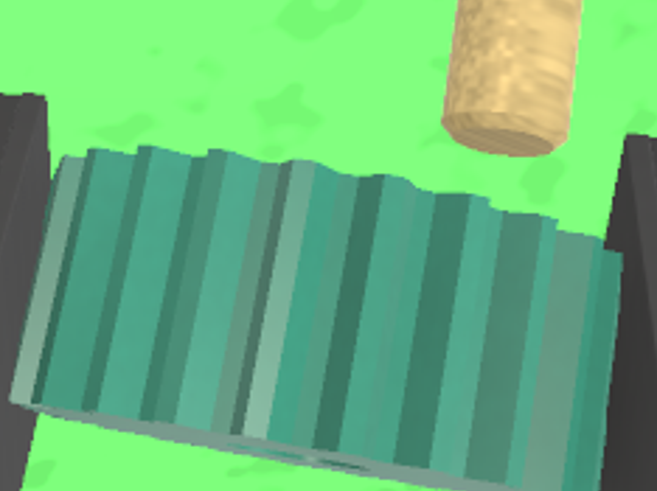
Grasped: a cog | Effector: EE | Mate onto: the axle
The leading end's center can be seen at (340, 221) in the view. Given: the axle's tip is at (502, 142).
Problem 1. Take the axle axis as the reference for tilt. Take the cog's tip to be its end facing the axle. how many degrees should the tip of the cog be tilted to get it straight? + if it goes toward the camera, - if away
-2.3°

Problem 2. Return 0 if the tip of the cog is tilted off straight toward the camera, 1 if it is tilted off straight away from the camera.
0

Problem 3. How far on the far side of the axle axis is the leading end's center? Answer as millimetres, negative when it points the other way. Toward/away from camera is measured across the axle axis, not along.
-4.2

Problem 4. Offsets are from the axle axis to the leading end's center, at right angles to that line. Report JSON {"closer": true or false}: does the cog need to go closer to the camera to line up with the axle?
{"closer": false}
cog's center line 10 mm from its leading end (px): (305, 415)
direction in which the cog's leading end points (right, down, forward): [0.17, -0.94, 0.30]
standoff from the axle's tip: 6.6 mm
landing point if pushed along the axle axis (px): (358, 101)
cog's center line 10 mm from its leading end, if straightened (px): (310, 415)
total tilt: 2.8°
